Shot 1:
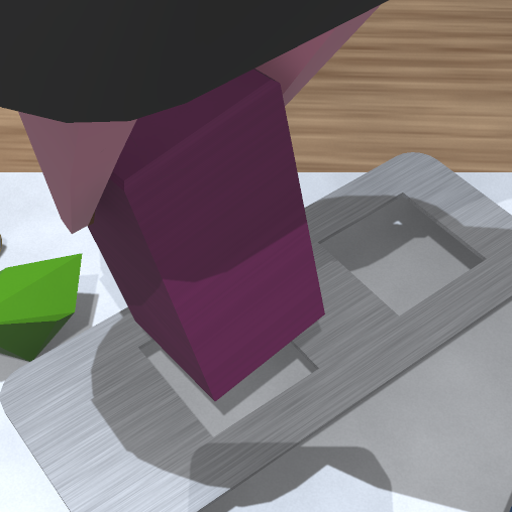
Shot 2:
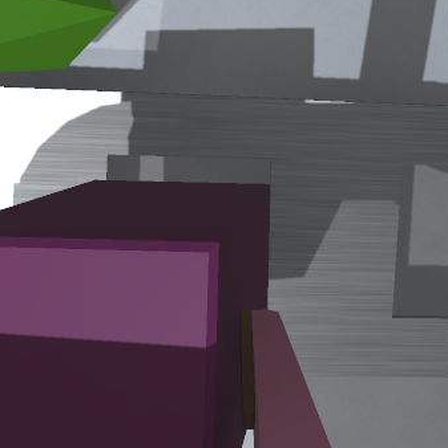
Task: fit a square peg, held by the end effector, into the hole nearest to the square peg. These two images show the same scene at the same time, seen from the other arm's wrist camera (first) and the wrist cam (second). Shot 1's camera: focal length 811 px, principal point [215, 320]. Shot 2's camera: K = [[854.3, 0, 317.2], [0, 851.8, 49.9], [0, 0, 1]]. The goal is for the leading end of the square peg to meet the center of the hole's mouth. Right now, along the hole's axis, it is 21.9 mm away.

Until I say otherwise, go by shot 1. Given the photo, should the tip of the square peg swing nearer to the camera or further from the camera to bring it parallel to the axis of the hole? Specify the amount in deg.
1° further
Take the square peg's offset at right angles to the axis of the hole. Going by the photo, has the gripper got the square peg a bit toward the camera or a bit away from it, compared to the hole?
A bit toward the camera, 1.5 mm.
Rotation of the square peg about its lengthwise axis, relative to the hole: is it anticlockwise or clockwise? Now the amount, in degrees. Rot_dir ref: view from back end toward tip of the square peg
2° anticlockwise
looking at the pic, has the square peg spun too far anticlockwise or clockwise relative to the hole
anticlockwise
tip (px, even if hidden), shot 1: [228, 320]
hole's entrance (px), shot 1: [227, 357]
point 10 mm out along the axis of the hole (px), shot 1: [226, 339]
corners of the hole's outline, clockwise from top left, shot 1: [137, 347], [240, 287], [319, 368], [212, 437]
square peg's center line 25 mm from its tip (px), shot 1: [208, 265]
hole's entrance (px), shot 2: [186, 236]
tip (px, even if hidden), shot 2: [180, 270]
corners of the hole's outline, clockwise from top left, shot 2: [107, 154], [271, 160], [262, 316], [100, 314]
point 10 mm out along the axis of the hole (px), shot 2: [185, 248]
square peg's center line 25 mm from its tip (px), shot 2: [157, 294]
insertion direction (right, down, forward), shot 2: [-0.12, -0.07, 0.99]
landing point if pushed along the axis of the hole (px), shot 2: [184, 242]
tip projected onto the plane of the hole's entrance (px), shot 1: [229, 361]
